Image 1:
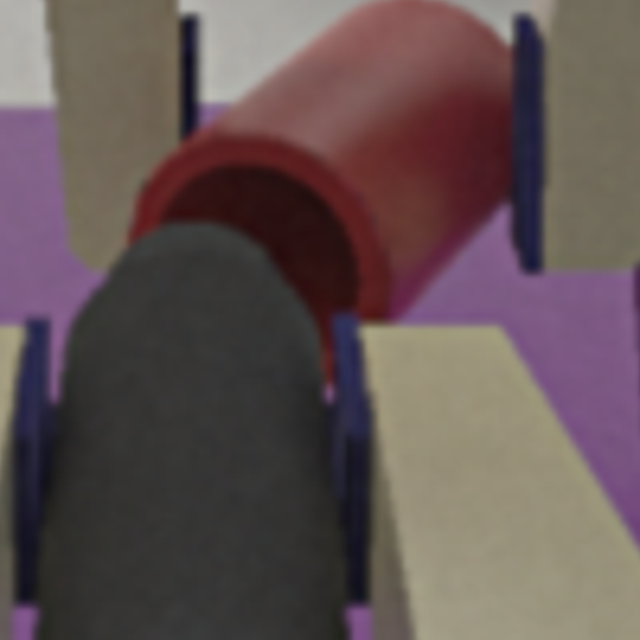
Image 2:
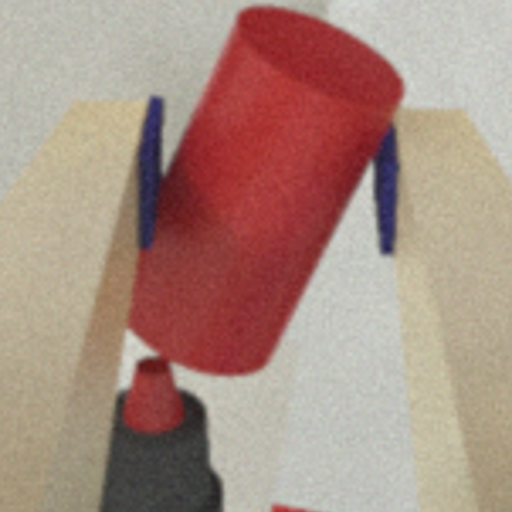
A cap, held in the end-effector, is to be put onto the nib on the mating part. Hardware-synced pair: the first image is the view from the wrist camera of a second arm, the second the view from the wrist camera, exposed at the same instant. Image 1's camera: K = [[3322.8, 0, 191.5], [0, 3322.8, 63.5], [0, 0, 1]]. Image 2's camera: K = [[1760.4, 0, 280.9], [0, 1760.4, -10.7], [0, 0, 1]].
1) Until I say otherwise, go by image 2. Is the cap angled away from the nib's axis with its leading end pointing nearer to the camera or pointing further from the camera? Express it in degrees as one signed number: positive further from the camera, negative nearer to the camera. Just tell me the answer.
+2
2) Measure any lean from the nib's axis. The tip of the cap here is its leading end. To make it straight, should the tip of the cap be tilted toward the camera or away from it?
The tip should be tilted 2° toward the camera.
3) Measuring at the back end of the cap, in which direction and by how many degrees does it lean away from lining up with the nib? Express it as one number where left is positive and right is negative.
-22°
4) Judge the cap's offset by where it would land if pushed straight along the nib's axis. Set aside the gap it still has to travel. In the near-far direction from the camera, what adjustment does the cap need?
Move it nearer the camera.
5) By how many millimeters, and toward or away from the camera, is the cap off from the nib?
0.8 mm away from the camera.
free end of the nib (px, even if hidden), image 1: (192, 277)
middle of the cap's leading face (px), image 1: (255, 267)
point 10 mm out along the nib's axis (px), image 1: (192, 220)
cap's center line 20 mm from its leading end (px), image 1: (364, 165)
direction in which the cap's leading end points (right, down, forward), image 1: [-0.37, 0.28, -0.89]
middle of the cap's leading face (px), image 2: (192, 321)
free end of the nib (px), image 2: (153, 365)
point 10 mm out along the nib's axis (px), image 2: (153, 276)
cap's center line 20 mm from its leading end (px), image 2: (273, 154)
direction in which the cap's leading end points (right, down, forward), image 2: [-0.40, 0.85, 0.34]
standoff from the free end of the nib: 4.5 mm
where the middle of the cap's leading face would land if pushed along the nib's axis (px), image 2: (192, 360)
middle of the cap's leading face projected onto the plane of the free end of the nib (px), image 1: (256, 294)
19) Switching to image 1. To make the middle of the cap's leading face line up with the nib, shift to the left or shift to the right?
left
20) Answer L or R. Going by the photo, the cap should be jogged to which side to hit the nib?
L
